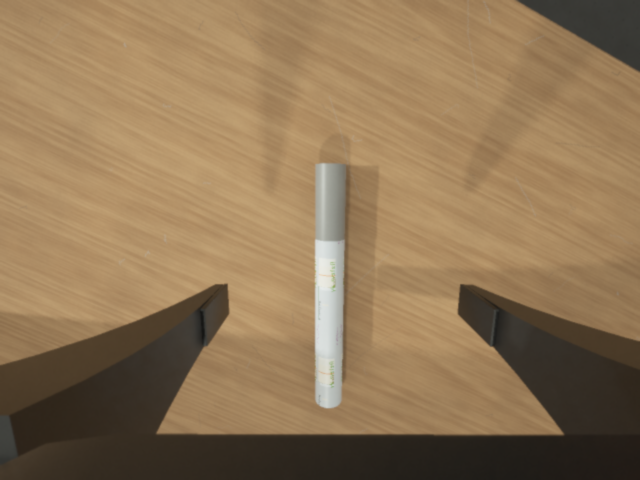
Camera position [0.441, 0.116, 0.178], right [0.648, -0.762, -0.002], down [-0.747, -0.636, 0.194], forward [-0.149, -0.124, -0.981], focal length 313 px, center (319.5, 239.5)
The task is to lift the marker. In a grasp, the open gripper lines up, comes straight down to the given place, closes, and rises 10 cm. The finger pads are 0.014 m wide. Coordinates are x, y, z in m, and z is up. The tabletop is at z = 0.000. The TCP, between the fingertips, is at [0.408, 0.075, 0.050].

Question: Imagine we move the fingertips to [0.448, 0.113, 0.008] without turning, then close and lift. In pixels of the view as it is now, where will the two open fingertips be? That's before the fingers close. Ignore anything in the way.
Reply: [238, 171] and [425, 171]

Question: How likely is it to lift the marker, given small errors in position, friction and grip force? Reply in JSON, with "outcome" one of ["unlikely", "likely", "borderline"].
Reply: {"outcome": "borderline"}
